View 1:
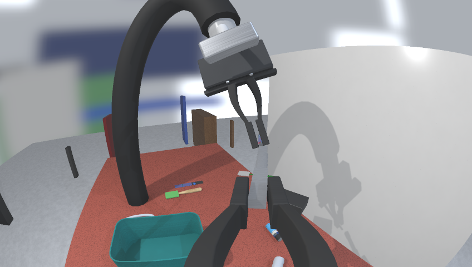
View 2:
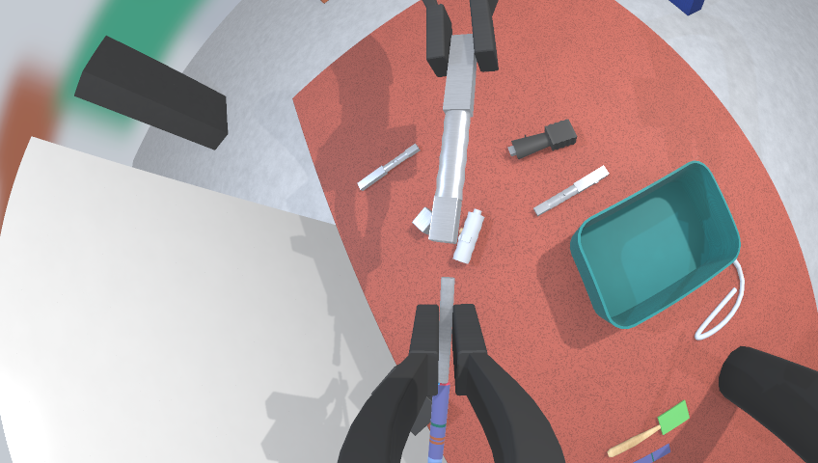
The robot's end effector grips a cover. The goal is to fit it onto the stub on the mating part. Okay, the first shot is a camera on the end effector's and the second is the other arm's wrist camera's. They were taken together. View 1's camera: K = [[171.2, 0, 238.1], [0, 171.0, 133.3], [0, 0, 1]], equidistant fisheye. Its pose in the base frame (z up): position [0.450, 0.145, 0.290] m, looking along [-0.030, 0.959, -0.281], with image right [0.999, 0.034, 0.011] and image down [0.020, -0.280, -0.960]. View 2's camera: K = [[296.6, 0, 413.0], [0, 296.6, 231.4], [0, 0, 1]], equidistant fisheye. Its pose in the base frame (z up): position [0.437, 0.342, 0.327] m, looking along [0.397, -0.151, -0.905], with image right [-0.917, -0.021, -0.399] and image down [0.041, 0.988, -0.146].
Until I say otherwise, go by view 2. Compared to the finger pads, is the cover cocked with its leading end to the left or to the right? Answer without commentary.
Left

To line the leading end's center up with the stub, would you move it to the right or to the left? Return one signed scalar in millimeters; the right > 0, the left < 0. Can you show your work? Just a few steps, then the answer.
Leading end at (442, 242), stub at (447, 277)
Gap along the axis ≈ 14.5 mm
Pushed straight on, it lands at (441, 278)
Its miss has a component of 6.6 px to the left
Scale that way ≈ 2.52 px/mm
Offset = 6.6 / 2.52 = 2.6 mm
=> 2.6

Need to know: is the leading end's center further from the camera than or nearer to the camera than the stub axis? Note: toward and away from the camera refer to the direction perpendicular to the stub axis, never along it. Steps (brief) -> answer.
Leading end at (442, 242), stub at (447, 277)
Gap along the axis ≈ 14.5 mm
Pushed straight on, it lands at (441, 278)
Its miss has a component of 1.6 px nearer to the camera
Scale that way ≈ 0.48 px/mm
Offset = 1.6 / 0.48 = 3.3 mm
=> Nearer

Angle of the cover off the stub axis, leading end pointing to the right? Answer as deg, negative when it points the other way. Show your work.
Leading end at (442, 242)
50 mm back along its center line: (456, 124)
If it were straight, that would be at (445, 117)
The difference has a component of 11.9 px to the right
At about 2.43 px/mm, that's 11.9 / 2.43 = 4.9 mm
Its back end leans asin(4.9 / 50) = 6° that way, so its leading end points to the left
=> -6

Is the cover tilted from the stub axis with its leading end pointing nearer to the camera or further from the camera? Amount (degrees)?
Nearer, 8°

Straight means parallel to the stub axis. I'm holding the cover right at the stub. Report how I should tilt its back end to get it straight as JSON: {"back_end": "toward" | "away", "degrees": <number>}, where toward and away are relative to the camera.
{"back_end": "toward", "degrees": 8}

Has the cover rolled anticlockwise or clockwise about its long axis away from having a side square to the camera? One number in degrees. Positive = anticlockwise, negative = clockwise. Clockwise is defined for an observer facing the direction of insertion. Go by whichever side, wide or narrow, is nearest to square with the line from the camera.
-16
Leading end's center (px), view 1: (263, 149)
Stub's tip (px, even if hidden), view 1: (261, 149)
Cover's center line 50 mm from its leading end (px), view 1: (261, 168)
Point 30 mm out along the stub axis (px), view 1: (261, 155)
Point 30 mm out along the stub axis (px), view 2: (450, 202)
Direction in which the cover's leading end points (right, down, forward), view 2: [-0.14, 0.99, -0.09]
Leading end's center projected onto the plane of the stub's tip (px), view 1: (262, 146)

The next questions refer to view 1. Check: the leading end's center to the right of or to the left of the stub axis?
Right

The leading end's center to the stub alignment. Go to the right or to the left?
Left
